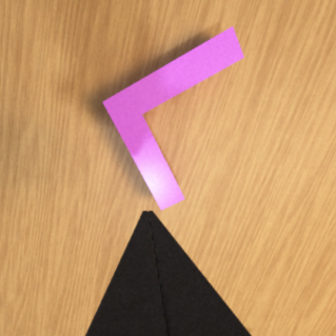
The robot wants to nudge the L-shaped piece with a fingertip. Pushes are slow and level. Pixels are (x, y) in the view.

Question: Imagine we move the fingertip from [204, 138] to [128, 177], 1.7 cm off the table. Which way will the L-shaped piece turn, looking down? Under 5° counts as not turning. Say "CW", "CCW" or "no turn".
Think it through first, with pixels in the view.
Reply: In the view, it goes mostly left.
The center of mass is at [160, 118].
The push's line passes below the center of mass.
Pushing left, below the center of mass, turns it clockwise.
Answer: CW
